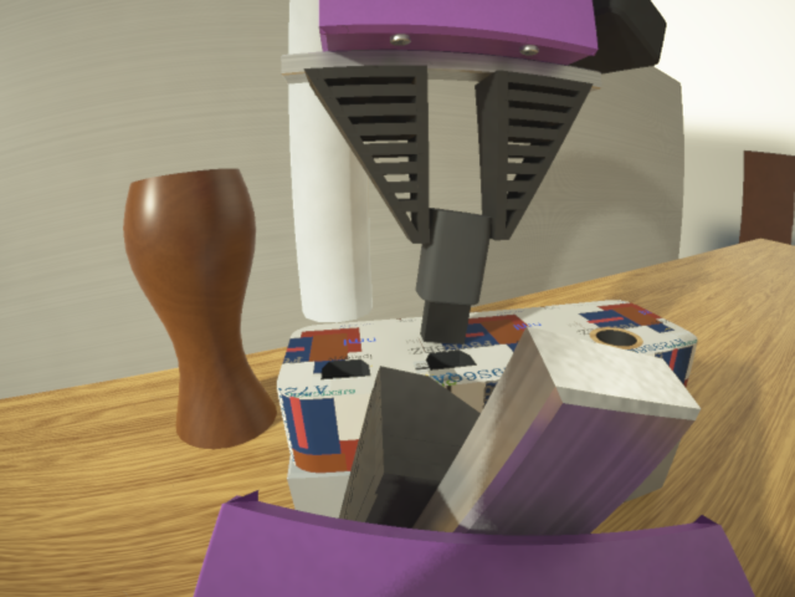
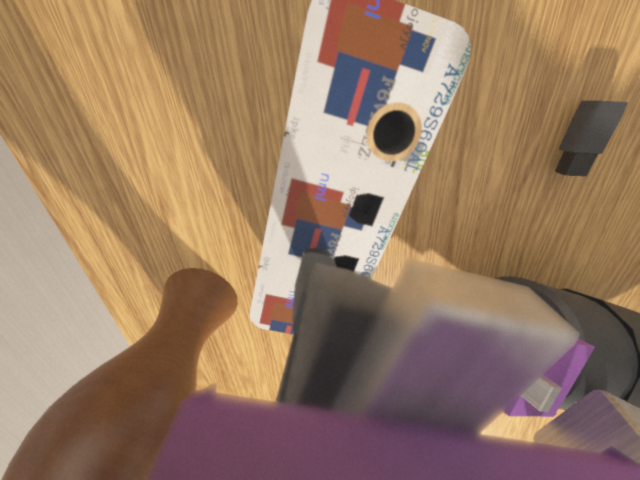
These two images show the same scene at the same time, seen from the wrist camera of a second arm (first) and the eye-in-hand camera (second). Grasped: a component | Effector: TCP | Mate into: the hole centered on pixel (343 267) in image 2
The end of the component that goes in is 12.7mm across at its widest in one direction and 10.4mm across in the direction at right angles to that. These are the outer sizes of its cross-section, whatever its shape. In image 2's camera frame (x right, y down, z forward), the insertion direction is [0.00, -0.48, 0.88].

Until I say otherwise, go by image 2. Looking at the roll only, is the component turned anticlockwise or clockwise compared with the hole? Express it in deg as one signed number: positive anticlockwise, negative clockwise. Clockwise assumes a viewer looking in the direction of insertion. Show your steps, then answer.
Across its leading end, its midline runs from (301, 258) to (325, 263)
Matched to the hole, that would run from (301, 258) to (325, 263)
So it's rolled about 0°
So: 0

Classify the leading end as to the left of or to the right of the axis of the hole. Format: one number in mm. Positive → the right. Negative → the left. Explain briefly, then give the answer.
Leading end at (313, 261), hole at (343, 267)
Gap along the axis ≈ 1.1 mm
Pushed straight in, it lands at (313, 259)
Its miss has a component of 29.1 px to the left
Scale that way ≈ 2.25 px/mm
Offset = 29.1 / 2.25 = 12.9 mm
So: -12.9

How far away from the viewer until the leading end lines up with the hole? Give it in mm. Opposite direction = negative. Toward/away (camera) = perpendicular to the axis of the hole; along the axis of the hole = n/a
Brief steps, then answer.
Image 2: leading end at (313, 261), hole at (343, 267)
Image 1: leading end at (440, 336), hole at (449, 359)
Let g be the gap along the axis, d the offset away from image 2's camera, and s the offset to the right in image 2
s ≈ -12.9 mm
In image 2 it looks -4.5 mm out along the axis: 0.57 g + 0.82 d + 0.08 s = -4.5
In image 1 it looks 6.9 mm out along the axis: 0.9 g - 0.24 d - 0.36 s = 6.9
Solving: g = 1.2 mm, d = -5.0 mm
So: 5.0

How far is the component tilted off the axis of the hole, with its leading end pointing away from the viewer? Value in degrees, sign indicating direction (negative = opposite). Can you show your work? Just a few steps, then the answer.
Leading end at (313, 261)
10 mm back along its center line: (314, 271)
If it were straight, that would be at (313, 274)
The difference has a component of 3.0 px toward the viewer
At about 2.05 px/mm, that's 3.0 / 2.05 = 1.5 mm
Its rear end leans asin(1.5 / 10) = 9° that way, so its leading end points away from the viewer
So: 9

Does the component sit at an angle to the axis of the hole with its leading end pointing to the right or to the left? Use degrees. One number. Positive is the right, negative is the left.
-3

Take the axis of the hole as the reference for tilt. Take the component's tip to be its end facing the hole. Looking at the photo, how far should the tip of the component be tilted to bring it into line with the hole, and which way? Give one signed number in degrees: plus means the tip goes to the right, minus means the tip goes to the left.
3°

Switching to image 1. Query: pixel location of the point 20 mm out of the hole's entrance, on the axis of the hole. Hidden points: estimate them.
(449, 290)

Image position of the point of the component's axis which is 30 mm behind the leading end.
(455, 241)

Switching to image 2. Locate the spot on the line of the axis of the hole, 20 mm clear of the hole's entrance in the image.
(347, 297)

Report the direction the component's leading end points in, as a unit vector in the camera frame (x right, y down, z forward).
[-0.05, -0.34, 0.94]

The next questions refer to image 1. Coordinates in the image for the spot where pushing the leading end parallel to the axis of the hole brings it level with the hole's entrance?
(440, 340)

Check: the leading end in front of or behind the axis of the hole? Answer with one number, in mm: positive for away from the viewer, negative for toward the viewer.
13.6
